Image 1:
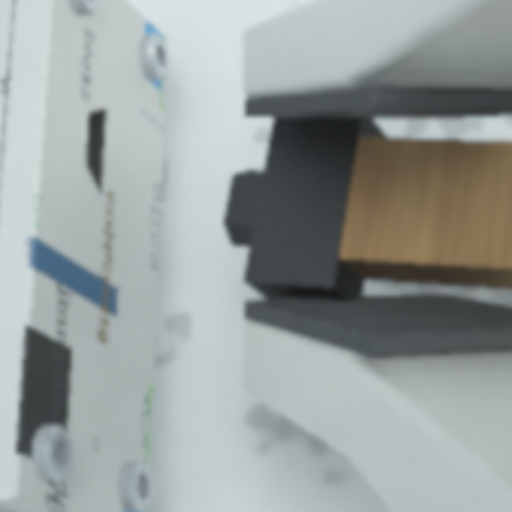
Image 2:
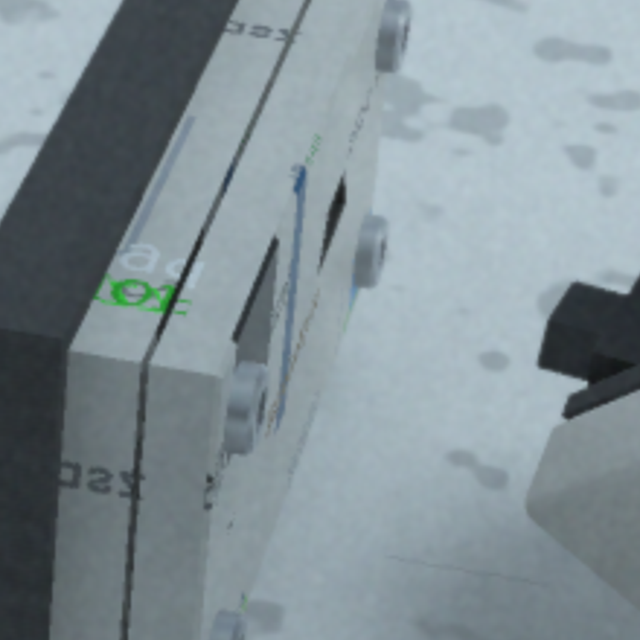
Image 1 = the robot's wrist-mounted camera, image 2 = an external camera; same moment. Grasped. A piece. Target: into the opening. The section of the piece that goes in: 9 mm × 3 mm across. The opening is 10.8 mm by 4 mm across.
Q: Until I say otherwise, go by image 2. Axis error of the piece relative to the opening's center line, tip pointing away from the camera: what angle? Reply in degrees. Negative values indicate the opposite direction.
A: 9
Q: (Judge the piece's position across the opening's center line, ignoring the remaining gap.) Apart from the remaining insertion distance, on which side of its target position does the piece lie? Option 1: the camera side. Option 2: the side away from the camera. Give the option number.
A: 1
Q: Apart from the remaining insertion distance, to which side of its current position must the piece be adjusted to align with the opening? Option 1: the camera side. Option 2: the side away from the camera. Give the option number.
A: 2
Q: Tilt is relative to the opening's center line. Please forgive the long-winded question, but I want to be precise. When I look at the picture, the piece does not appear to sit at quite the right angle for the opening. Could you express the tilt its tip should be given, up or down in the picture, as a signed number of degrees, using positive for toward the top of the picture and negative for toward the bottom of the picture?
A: -6°
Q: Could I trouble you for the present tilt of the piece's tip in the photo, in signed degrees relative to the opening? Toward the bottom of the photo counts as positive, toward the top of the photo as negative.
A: -6°
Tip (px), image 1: (232, 202)
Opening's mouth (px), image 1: (95, 144)
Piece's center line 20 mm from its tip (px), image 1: (404, 210)
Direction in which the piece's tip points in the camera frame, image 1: [-0.93, -0.03, 0.37]
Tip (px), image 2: (557, 317)
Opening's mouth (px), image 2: (334, 215)
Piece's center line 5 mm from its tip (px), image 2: (626, 336)
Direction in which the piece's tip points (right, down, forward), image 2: [-0.94, -0.23, 0.26]
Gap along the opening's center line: 18 mm
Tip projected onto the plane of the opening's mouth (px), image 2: (309, 276)
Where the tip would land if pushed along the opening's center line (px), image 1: (89, 222)
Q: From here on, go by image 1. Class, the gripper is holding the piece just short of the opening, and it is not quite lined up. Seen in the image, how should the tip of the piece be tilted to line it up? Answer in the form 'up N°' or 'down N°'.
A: down 9°
